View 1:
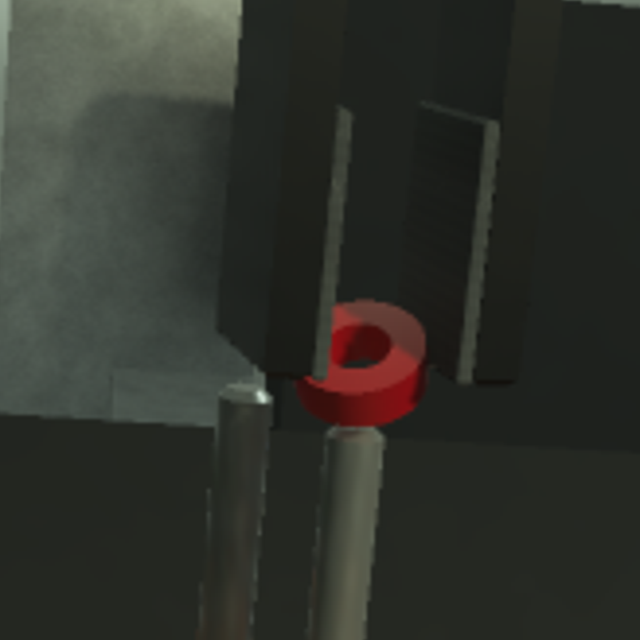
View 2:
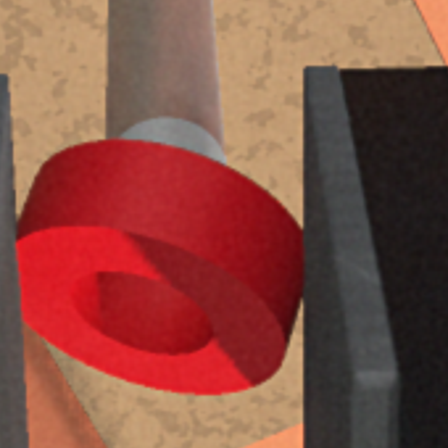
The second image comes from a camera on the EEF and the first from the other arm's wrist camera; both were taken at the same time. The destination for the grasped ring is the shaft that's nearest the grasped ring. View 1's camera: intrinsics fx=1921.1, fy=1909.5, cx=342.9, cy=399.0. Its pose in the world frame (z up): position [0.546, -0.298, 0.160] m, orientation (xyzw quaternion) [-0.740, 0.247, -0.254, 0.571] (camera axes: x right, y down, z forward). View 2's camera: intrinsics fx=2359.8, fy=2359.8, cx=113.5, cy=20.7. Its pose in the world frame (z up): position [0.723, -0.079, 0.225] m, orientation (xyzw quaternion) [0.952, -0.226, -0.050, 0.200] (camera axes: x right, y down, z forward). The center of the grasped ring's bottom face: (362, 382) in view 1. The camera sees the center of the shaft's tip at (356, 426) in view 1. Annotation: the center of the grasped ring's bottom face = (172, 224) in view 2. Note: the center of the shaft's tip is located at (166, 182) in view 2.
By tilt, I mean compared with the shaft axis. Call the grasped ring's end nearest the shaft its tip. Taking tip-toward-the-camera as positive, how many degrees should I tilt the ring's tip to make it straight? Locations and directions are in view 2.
-28 degrees

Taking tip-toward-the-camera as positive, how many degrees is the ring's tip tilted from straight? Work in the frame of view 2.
28 degrees

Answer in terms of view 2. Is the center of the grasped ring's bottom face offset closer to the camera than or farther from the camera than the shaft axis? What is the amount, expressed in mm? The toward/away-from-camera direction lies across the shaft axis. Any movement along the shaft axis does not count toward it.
closer, 0.2 mm

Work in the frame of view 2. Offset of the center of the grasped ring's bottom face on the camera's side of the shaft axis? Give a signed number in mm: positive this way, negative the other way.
+0.2
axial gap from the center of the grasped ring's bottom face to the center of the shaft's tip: 5.4 mm

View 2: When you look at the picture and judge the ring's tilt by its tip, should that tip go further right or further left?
The tip should go further left.

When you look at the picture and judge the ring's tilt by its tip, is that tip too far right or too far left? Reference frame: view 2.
The tip is too far right.
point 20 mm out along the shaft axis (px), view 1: (372, 260)
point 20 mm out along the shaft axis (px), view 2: (172, 373)
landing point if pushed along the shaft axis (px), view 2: (170, 178)
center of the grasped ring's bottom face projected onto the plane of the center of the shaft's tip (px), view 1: (357, 425)
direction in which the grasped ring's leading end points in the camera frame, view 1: [0.09, 0.71, 0.70]
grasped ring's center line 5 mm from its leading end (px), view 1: (358, 351)

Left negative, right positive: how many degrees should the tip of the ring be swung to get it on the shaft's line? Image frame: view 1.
-9°
